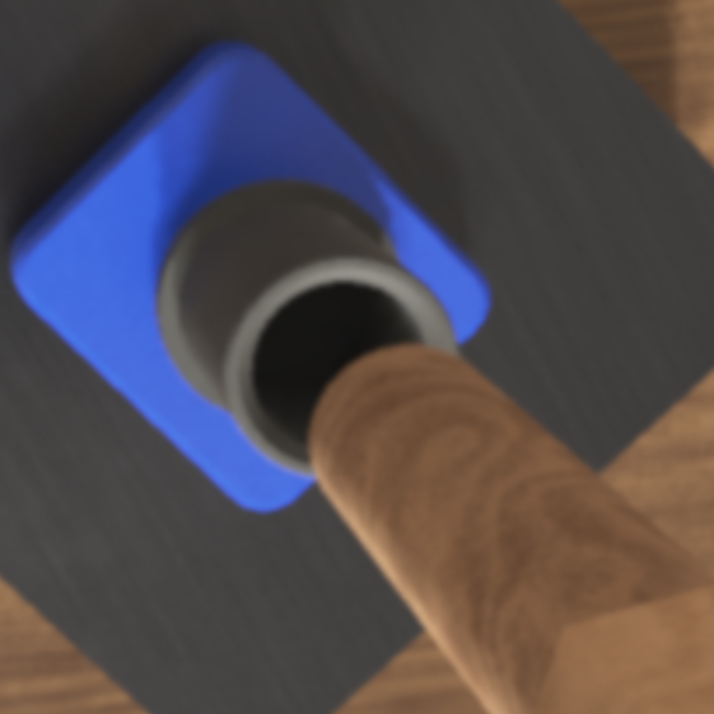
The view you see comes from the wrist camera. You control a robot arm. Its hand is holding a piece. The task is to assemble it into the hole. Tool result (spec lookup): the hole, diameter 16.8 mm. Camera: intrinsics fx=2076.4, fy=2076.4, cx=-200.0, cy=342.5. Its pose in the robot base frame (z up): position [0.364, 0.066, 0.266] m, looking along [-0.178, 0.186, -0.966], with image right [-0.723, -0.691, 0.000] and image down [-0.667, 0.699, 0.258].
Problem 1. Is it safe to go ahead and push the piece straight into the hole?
Yes. It's lined up and straight, so guide it straight in.

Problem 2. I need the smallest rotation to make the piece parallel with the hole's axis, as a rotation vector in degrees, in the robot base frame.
[0, 0, 0]

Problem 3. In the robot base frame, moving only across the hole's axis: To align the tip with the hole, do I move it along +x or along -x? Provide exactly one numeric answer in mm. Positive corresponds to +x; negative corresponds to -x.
0

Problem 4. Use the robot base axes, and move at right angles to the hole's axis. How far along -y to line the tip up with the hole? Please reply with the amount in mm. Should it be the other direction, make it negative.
0

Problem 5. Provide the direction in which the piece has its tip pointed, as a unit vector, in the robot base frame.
[0.00, 0.00, -1.00]

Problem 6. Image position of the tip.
(404, 437)

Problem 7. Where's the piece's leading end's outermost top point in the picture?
(411, 345)

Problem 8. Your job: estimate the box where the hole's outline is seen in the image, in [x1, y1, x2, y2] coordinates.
[254, 284, 431, 453]

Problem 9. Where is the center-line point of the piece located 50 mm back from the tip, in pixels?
(632, 681)

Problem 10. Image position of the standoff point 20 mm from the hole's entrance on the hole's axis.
(401, 433)

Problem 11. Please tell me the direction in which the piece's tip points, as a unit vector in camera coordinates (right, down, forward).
[0.00, -0.26, 0.97]

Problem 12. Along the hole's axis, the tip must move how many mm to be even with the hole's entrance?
21 mm

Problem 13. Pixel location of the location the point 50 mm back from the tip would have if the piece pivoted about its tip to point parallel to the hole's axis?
(632, 681)

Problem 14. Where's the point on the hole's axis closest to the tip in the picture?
(406, 437)

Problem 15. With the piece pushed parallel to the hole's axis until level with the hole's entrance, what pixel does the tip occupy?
(341, 369)
